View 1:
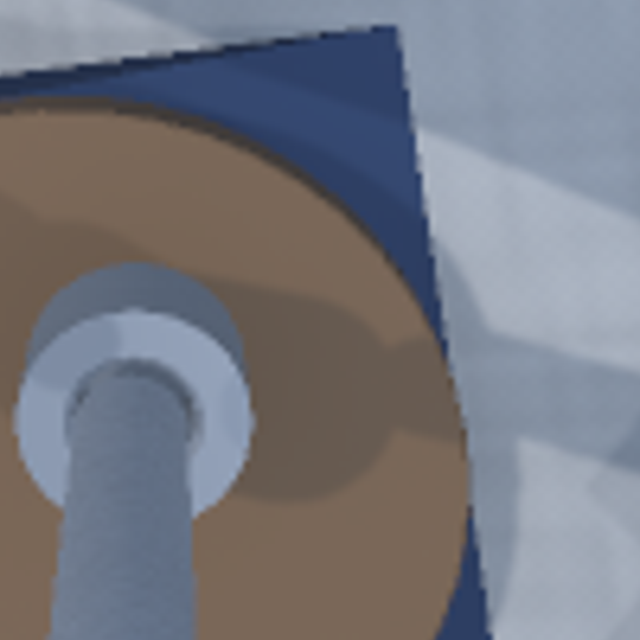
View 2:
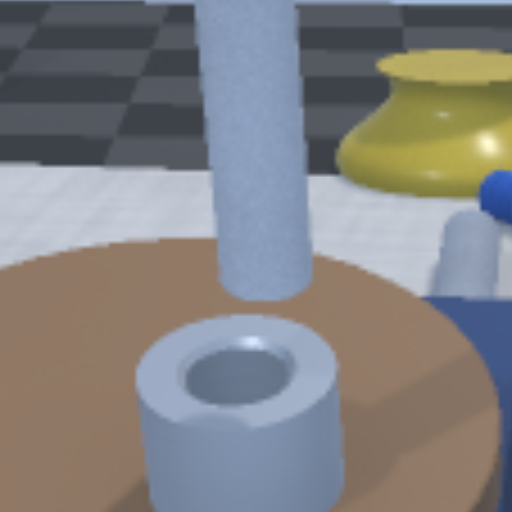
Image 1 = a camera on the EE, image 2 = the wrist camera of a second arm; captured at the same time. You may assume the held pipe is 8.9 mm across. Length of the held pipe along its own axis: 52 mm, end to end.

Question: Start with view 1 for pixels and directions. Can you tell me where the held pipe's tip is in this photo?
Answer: (130, 429)

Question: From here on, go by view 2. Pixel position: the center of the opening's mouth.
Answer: (236, 370)

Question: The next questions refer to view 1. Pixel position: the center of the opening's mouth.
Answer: (134, 423)

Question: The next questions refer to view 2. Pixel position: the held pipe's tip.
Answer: (267, 275)

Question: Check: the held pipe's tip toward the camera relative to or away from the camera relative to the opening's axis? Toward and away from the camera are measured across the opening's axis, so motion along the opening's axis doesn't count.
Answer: Toward

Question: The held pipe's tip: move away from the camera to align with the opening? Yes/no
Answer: Yes

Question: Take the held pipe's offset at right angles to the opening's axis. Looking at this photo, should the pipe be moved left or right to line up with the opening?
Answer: It should be moved left.

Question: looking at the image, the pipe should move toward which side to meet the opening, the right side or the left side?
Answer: the left side

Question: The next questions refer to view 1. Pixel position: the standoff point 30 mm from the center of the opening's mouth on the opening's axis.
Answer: (130, 576)

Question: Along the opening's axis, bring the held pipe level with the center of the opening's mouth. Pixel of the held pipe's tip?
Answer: (132, 378)

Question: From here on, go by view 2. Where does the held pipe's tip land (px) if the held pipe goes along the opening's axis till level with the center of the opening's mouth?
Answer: (275, 375)

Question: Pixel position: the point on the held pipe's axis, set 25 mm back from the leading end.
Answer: (248, 48)

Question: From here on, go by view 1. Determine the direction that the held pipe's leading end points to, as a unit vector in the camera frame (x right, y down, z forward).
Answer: [0.02, -0.28, 0.96]

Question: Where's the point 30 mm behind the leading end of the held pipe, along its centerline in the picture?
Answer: (124, 598)

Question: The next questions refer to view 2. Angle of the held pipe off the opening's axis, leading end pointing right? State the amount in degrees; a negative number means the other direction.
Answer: 0

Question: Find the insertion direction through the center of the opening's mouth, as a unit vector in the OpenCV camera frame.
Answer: [-0.01, 0.81, 0.59]

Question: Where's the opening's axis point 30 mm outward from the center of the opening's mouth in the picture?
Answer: (211, 109)

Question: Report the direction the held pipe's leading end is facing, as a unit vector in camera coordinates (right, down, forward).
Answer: [-0.02, 0.81, 0.59]

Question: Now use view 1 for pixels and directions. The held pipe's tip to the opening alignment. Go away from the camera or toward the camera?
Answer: Away

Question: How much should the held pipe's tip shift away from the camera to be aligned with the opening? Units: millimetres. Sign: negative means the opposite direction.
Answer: 4
